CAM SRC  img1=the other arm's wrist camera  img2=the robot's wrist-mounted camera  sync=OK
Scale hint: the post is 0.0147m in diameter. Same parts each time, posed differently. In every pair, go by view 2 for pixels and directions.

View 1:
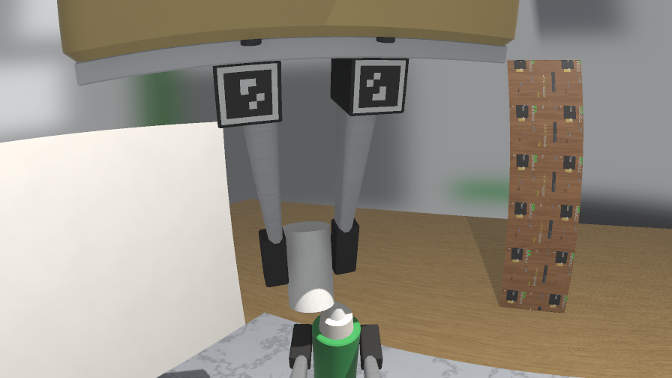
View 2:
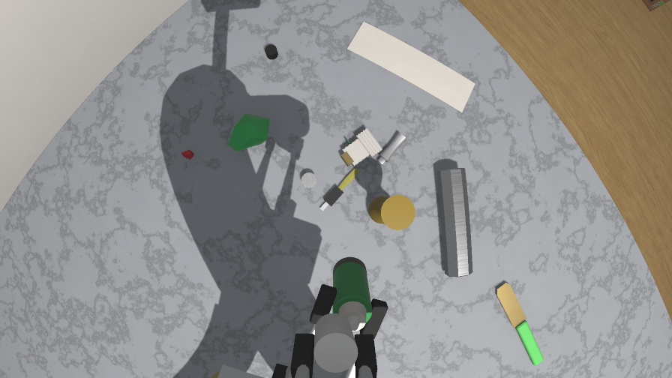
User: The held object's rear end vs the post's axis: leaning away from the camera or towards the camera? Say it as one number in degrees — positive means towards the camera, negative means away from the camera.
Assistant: 20.4

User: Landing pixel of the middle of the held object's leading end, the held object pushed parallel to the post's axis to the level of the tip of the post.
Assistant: (332,326)

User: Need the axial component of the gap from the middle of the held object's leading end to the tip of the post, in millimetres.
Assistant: 3 mm

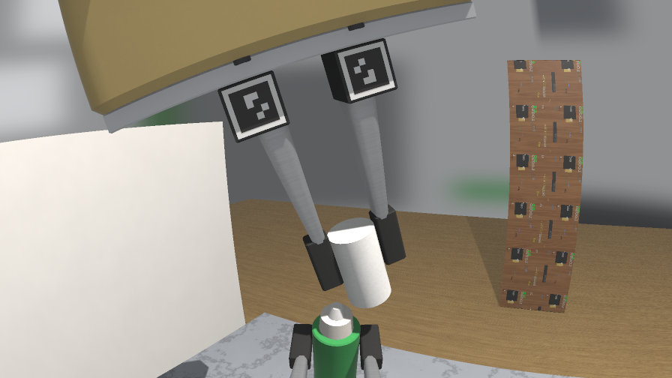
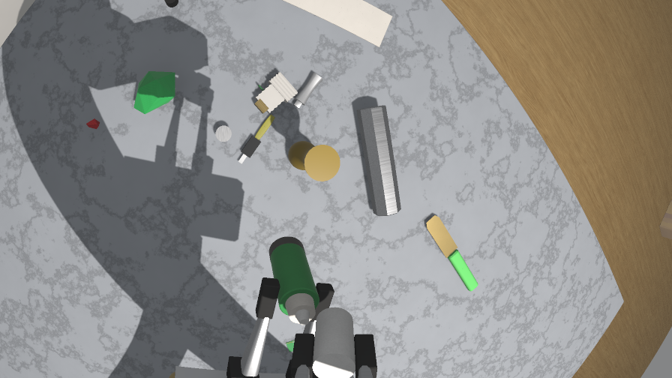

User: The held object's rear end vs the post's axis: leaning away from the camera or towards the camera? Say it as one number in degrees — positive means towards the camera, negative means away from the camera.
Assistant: 11.7

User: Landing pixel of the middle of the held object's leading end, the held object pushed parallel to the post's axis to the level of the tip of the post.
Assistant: (333,317)

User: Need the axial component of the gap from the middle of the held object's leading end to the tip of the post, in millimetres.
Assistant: 3 mm
